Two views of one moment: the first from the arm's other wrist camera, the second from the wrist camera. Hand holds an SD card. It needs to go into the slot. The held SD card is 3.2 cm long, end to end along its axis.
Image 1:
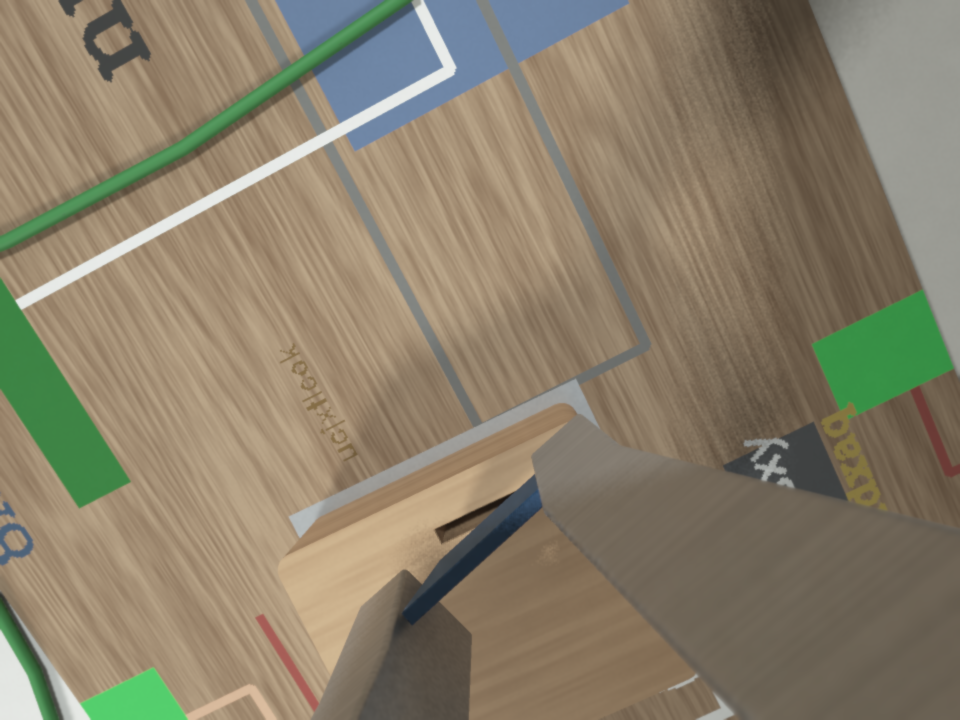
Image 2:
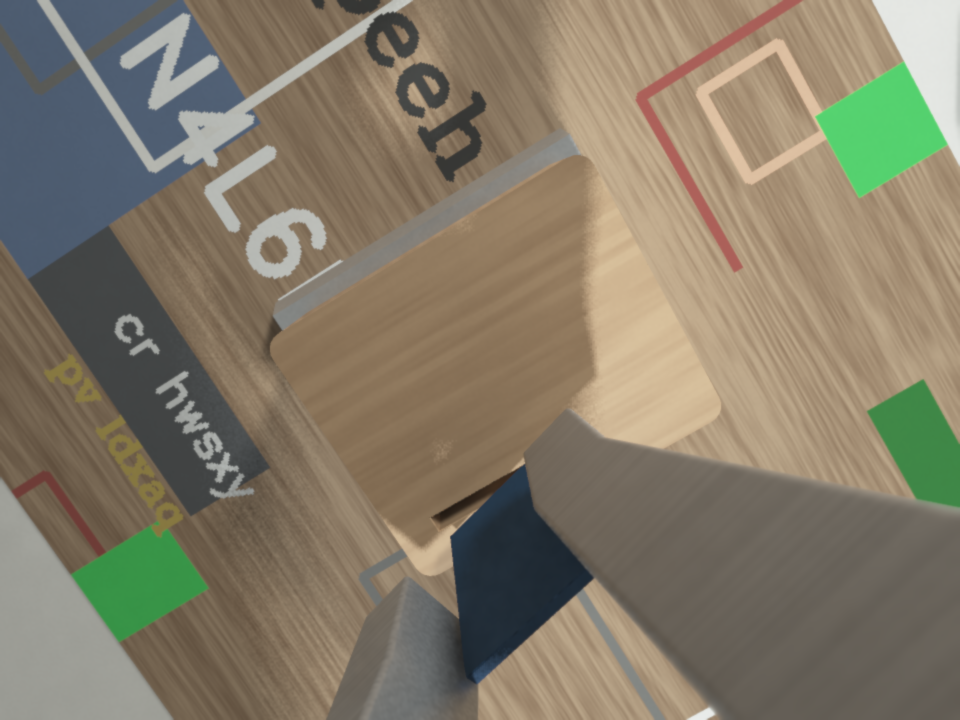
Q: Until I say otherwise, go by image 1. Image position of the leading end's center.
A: (494, 518)
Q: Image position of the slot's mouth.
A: (500, 507)
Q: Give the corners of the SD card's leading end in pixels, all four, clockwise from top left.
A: (439, 559), (542, 466), (550, 476), (447, 569)
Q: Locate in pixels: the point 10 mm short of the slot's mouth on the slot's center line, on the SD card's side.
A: (500, 525)
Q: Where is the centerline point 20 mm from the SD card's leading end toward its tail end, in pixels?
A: (484, 539)
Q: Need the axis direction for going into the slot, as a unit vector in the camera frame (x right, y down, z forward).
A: [0.04, -0.08, 1.00]
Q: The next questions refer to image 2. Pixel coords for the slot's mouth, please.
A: (495, 490)
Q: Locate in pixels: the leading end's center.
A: (501, 493)
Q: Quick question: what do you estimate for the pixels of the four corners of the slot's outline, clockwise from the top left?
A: (430, 518), (551, 449), (560, 462), (439, 531)
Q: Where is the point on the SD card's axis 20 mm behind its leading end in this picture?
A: (519, 566)
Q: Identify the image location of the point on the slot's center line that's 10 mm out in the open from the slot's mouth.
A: (498, 515)
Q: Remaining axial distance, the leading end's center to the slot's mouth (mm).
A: 3 mm
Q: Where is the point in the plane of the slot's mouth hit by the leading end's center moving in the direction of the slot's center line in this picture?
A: (500, 485)
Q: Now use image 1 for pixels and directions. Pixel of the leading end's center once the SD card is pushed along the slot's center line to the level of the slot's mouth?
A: (495, 512)
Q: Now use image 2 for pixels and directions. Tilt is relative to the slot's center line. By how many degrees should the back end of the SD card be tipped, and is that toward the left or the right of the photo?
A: 3°, toward the left.
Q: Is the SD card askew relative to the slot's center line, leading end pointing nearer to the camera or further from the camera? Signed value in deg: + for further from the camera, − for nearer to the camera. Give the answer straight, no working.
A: -9
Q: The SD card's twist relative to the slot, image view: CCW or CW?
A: CCW
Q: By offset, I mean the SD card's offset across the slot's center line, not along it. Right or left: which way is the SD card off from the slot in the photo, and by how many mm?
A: Right, 1 mm
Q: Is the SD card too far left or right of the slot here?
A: right
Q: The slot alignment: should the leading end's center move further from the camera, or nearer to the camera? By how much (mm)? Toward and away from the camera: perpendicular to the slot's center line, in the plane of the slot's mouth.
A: further, 1 mm
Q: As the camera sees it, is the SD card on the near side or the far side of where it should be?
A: the near side
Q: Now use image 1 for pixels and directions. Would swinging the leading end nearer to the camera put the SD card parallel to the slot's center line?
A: yes
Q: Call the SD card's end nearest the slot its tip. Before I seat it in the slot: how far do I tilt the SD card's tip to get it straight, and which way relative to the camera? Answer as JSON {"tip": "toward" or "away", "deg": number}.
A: {"tip": "toward", "deg": 9}
